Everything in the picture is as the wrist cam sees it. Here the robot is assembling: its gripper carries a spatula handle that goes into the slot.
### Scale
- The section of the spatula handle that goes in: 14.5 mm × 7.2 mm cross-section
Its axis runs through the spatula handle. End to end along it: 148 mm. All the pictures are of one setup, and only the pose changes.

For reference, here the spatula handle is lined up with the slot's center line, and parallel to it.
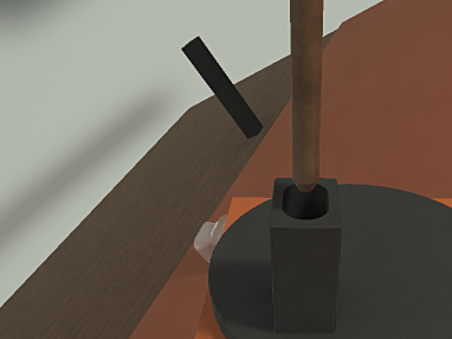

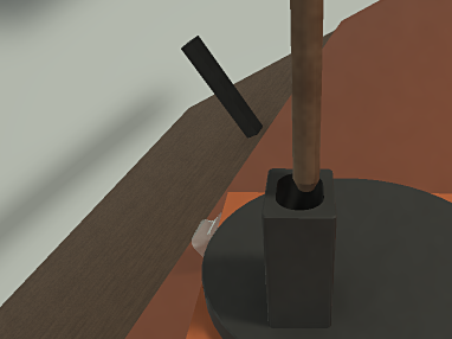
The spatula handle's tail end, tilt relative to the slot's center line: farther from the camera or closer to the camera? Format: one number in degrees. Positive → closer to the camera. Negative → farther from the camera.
0

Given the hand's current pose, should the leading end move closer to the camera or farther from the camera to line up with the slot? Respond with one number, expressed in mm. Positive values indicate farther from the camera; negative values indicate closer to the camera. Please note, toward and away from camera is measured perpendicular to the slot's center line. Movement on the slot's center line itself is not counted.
-1.2

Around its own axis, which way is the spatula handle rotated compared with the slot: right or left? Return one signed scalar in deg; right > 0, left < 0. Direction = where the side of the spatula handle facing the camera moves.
0
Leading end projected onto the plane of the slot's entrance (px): (306, 188)

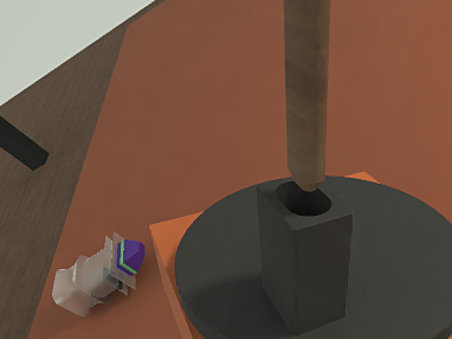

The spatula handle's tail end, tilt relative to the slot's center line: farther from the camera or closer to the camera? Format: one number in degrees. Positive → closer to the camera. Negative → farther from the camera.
0

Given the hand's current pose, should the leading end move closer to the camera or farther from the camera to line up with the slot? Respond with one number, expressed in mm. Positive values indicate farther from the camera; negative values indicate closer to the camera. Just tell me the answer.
1.8

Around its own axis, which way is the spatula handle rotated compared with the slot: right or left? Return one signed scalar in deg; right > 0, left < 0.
-1
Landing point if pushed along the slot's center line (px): (305, 200)

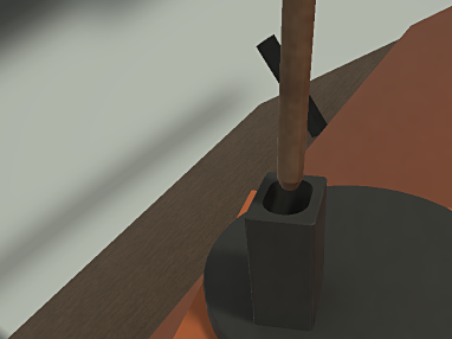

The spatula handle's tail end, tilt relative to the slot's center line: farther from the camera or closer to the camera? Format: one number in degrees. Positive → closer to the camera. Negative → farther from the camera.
1

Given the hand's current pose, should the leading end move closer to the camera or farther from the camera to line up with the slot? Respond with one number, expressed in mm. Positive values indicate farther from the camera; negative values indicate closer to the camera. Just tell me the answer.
1.3

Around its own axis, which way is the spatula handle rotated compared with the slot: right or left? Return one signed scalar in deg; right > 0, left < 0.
9
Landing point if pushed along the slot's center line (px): (290, 197)

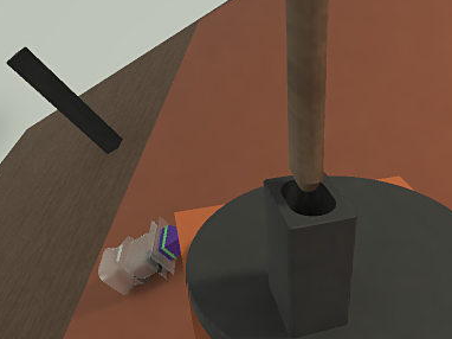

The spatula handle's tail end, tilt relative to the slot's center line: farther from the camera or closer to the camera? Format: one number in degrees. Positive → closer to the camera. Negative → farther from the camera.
0

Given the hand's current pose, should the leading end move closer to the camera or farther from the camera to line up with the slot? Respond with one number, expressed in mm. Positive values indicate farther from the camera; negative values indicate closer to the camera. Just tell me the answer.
-2.3

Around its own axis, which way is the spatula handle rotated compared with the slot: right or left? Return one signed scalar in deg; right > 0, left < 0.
0
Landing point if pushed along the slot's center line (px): (305, 191)

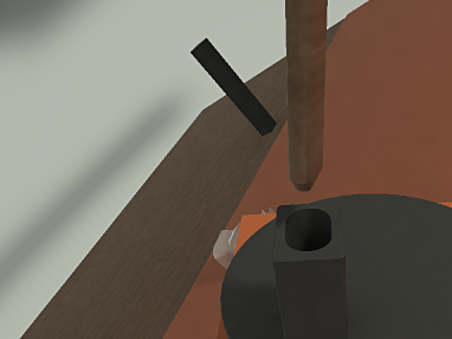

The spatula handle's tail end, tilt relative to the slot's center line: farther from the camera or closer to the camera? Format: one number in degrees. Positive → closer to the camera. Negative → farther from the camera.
-1

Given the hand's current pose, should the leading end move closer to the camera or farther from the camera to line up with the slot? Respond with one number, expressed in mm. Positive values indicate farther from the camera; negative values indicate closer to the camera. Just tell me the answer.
-5.8

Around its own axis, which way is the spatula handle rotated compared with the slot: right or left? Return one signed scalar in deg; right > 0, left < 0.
-17
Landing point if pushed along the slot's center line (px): (309, 216)

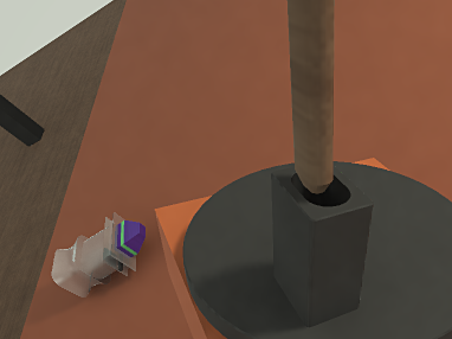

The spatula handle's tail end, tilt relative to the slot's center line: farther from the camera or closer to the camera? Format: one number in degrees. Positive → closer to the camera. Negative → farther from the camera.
-3

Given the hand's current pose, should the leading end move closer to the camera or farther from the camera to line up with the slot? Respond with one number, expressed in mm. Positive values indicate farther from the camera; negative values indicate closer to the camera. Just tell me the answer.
1.1

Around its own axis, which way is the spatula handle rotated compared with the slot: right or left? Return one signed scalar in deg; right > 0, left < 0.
-1
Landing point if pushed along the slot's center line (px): (313, 188)

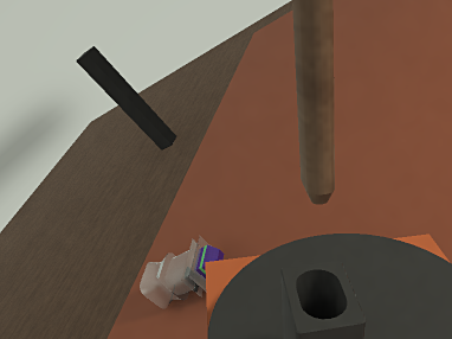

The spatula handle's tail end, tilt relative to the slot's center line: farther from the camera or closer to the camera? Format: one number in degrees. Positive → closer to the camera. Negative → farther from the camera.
-7

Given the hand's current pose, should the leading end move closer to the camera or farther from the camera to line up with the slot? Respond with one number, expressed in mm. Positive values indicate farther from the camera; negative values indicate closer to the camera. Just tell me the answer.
-6.3

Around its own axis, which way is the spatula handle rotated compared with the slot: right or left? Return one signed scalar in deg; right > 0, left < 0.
0
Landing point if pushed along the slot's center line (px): (315, 278)
